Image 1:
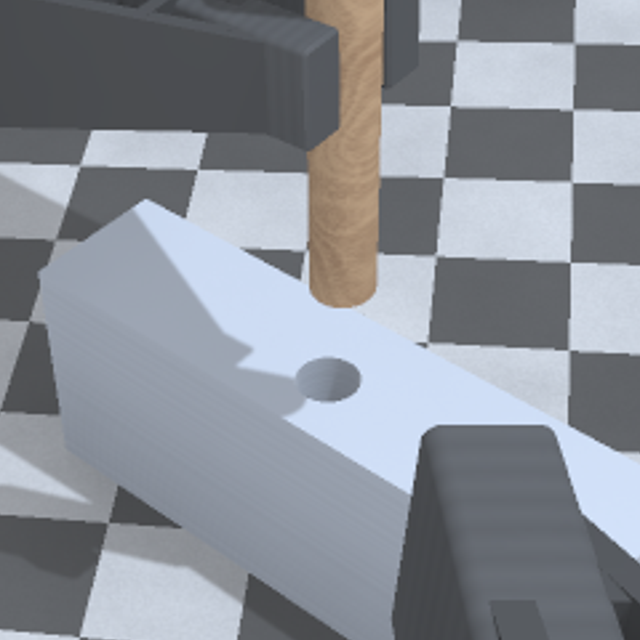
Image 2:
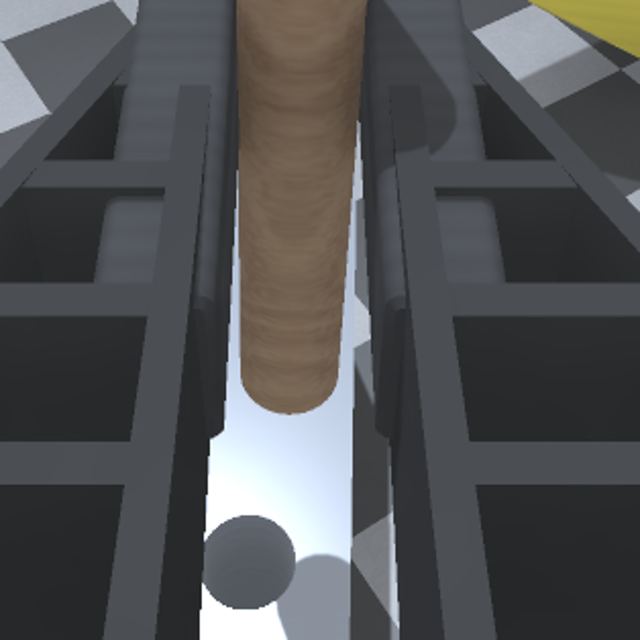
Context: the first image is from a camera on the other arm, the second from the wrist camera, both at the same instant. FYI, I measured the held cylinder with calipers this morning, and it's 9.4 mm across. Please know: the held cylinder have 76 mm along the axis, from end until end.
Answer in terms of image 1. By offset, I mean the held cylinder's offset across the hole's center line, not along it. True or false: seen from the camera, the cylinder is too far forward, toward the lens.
True
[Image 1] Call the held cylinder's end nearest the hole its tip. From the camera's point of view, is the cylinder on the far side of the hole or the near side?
The near side
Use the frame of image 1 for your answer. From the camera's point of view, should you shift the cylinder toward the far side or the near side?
The far side
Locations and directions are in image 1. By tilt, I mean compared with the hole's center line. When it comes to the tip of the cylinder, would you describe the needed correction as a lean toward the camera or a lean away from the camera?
Toward
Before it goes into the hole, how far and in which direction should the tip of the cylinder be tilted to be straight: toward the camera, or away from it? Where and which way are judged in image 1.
2° toward the camera
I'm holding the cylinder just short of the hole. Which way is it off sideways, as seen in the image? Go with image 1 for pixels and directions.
Right.
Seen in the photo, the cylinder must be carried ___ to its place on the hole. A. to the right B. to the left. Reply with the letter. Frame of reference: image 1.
B
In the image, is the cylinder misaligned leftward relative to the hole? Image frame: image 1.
No
